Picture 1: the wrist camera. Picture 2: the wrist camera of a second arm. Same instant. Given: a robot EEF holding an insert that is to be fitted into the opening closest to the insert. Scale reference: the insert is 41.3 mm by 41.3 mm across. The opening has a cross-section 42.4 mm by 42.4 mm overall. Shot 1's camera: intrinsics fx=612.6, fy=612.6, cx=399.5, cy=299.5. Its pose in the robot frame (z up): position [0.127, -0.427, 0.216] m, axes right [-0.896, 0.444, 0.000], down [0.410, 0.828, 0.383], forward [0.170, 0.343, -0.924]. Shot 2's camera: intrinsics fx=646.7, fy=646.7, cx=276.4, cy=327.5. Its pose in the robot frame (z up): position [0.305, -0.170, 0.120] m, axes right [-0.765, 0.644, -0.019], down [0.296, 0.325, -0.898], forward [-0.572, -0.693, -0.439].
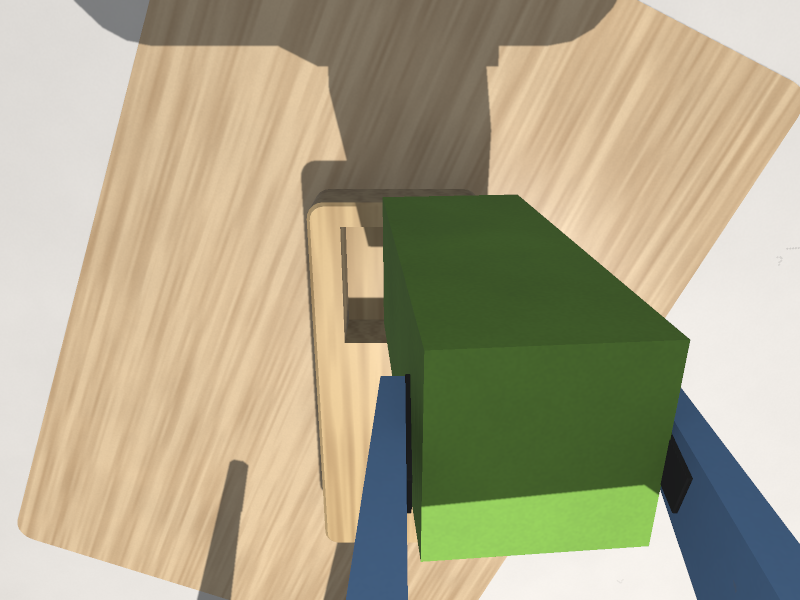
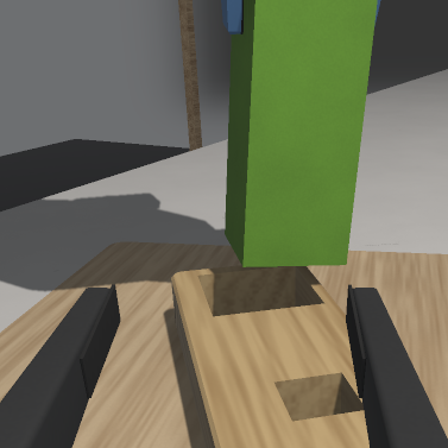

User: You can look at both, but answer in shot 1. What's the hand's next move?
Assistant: Swing the insert's tail end 5 degrees left, pivoting on its tip. Move the insert 15.2 mm left and 11.5 mm away from the camera. Then guide it straight in.
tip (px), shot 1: (448, 260)
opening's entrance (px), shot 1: (404, 287)
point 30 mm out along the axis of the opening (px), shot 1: (405, 324)
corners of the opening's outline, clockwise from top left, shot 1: (340, 226), (469, 226), (464, 343), (344, 343)
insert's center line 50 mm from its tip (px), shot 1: (482, 327)
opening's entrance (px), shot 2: (257, 288)
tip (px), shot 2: (282, 249)
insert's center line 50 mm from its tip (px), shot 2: (291, 123)
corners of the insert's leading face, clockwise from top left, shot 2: (224, 234), (315, 234), (346, 265), (242, 267)
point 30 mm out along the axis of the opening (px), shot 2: (255, 215)
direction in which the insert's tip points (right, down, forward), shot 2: [-0.07, 0.91, 0.42]
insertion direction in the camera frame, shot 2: [0.02, 0.90, 0.44]
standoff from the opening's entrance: 10.7 mm
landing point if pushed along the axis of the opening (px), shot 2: (283, 273)
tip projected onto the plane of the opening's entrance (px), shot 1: (446, 250)
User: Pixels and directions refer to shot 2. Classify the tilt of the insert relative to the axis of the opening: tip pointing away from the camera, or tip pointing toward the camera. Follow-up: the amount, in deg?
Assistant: toward, 1 degree
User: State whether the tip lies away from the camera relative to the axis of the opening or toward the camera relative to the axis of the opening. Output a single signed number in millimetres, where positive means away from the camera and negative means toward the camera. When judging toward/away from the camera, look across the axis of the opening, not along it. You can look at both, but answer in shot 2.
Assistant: +15.9
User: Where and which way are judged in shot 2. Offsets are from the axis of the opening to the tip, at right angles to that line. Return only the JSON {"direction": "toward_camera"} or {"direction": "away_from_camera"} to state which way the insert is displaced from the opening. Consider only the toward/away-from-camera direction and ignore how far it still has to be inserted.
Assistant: {"direction": "away_from_camera"}
